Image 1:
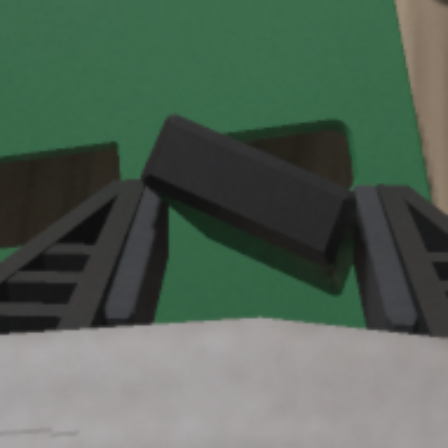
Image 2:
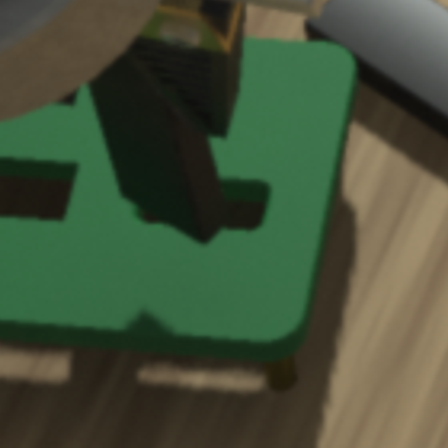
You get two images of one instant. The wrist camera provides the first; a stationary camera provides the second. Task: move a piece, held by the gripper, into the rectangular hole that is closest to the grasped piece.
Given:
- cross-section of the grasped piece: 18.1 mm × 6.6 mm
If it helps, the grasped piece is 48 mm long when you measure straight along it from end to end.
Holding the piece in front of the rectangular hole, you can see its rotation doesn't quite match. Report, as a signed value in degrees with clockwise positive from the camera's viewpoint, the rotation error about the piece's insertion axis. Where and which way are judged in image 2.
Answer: +30 degrees
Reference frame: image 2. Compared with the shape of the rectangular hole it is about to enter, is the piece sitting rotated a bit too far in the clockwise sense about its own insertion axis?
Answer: Yes
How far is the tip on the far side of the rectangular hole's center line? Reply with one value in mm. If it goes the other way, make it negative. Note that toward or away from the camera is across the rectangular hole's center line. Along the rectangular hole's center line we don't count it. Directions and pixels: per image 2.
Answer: -9.7
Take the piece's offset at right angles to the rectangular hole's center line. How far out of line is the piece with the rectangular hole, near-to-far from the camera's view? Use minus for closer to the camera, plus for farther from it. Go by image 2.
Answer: -9.7 mm
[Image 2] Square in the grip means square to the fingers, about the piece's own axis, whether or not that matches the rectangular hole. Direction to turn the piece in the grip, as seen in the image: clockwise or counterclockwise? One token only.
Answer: counterclockwise
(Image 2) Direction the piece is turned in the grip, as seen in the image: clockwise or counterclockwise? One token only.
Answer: clockwise
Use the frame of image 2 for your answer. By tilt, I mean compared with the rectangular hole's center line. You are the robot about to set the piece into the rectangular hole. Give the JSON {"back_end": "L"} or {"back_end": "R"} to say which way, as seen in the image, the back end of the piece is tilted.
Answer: {"back_end": "L"}
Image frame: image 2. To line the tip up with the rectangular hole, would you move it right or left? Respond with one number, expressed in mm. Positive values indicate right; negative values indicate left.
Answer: 4.3
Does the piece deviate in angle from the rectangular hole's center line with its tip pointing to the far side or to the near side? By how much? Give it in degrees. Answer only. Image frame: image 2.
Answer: near side, 1 deg
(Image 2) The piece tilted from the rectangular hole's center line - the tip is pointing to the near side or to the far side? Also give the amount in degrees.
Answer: near side, 1 deg
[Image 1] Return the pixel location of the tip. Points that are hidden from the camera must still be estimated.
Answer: (280, 240)
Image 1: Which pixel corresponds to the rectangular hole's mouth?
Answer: (276, 165)
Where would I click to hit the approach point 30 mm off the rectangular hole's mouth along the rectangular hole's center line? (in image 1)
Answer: (271, 123)
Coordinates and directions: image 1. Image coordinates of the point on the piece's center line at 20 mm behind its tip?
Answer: (269, 222)
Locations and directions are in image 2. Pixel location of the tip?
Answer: (176, 210)
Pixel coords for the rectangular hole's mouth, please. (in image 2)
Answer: (202, 201)
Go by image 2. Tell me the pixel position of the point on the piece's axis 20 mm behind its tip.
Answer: (153, 129)
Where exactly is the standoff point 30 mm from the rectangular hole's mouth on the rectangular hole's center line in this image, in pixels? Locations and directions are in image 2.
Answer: (178, 82)
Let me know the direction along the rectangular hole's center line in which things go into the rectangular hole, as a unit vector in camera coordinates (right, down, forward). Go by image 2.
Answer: [0.10, 0.65, 0.75]
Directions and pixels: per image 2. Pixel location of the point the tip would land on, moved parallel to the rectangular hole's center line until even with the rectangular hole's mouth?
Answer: (185, 255)
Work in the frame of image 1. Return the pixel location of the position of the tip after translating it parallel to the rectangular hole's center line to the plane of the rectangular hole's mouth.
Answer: (282, 249)
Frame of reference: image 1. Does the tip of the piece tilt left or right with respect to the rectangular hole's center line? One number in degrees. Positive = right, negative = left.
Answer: 3
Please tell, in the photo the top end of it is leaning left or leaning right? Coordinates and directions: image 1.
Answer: left
